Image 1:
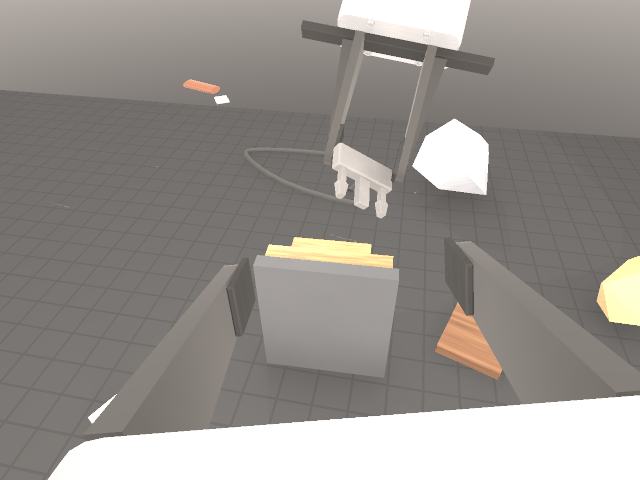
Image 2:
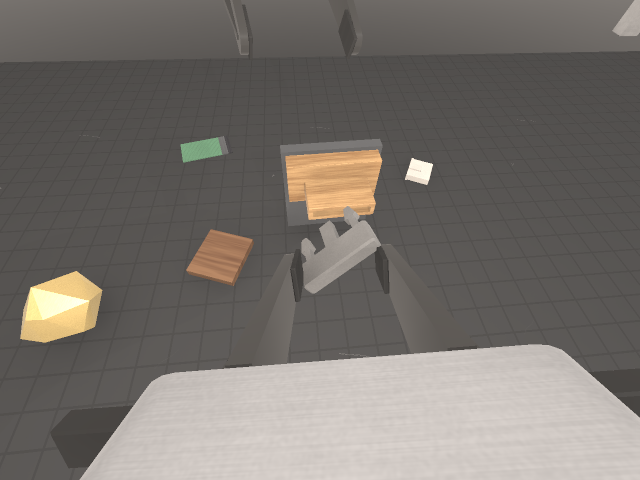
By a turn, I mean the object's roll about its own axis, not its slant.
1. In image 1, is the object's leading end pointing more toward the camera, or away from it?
toward
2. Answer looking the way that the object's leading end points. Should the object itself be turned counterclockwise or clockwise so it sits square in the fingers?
clockwise
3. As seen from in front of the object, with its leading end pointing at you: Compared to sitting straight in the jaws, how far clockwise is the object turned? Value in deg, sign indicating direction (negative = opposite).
31
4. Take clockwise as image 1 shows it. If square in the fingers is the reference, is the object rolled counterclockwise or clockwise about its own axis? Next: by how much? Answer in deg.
clockwise, 31°
